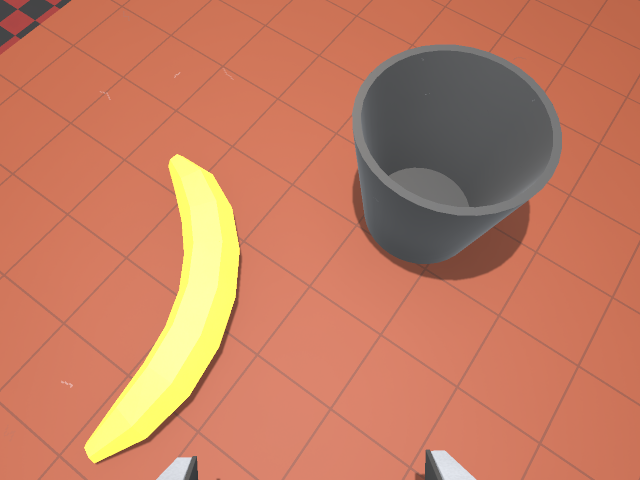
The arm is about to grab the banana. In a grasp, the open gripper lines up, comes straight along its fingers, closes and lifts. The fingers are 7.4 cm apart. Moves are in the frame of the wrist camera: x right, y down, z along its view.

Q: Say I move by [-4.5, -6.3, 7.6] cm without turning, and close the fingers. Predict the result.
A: It's held firmly, and lifts cleanly.
